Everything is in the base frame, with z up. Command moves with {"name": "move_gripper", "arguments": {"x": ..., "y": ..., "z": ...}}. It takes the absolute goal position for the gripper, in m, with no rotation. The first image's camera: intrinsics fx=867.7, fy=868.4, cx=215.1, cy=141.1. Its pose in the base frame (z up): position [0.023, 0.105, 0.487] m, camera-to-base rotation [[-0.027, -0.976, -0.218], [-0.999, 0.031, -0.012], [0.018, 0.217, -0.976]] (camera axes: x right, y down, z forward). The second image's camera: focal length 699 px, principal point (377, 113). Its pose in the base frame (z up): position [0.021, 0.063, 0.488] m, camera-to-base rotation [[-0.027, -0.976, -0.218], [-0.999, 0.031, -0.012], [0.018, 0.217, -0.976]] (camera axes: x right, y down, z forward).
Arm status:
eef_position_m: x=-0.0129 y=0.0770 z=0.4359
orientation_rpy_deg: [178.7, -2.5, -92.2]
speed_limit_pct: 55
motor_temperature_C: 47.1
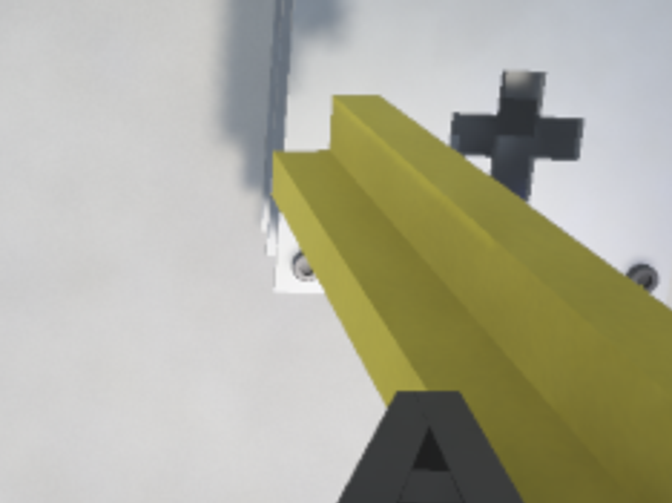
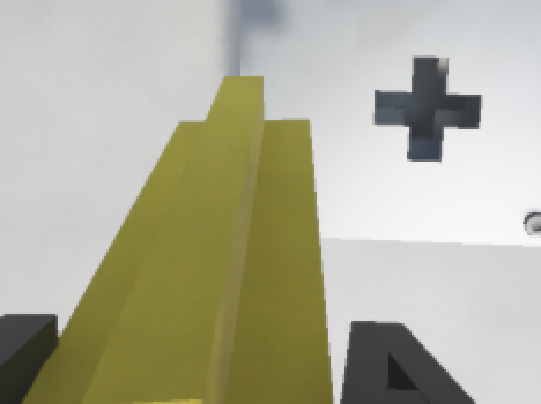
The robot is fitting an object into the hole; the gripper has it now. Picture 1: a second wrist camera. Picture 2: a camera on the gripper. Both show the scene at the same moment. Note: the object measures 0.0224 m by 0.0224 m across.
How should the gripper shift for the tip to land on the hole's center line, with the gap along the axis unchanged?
{"name": "move_gripper", "arguments": {"x": -0.0156, "y": 0.0423, "z": 0.4359}}
